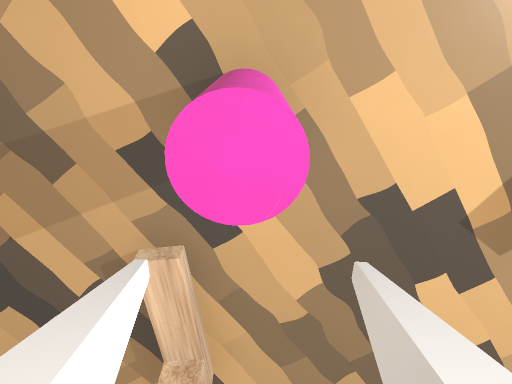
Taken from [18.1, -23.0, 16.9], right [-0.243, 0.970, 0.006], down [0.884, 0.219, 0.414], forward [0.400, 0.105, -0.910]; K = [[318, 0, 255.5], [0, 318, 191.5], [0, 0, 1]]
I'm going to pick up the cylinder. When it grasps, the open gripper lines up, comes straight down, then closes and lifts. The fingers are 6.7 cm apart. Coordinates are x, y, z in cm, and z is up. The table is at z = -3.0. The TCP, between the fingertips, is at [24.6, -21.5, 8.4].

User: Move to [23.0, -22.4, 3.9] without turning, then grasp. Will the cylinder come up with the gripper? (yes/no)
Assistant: yes

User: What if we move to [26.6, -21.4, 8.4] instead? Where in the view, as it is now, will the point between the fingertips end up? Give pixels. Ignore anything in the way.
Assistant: [239, 315]

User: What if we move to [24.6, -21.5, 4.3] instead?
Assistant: [251, 209]
